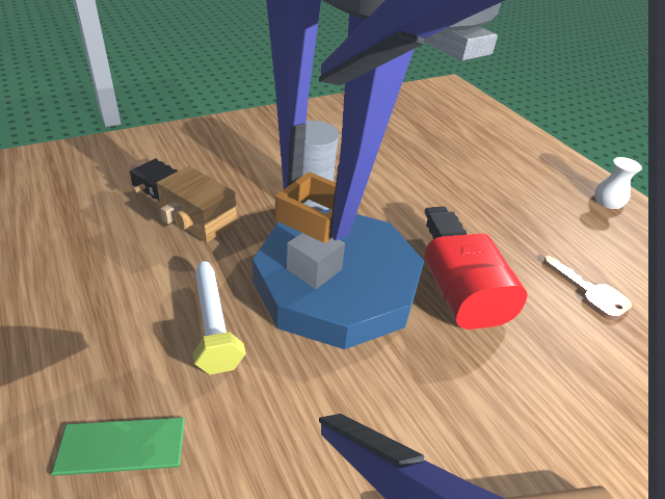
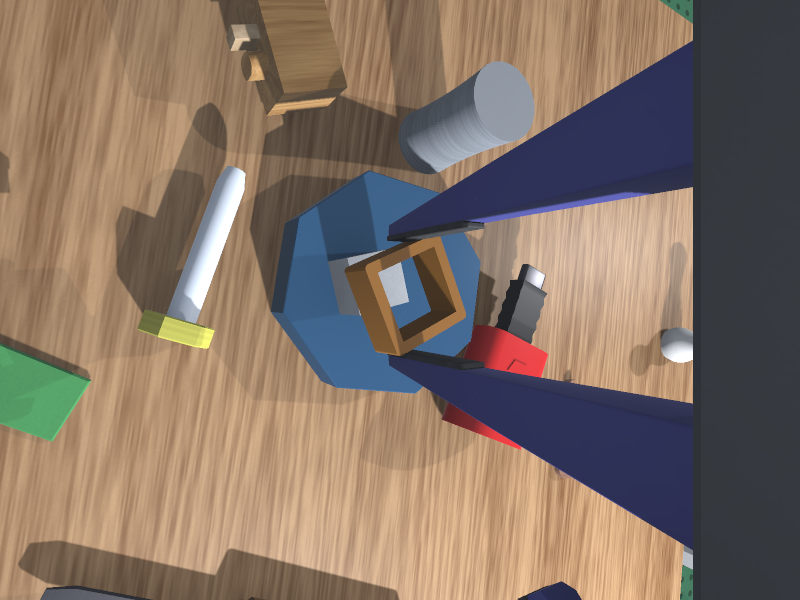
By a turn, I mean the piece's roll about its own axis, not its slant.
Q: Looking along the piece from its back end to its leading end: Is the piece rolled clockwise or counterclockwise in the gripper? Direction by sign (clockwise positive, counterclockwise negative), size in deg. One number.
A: -23
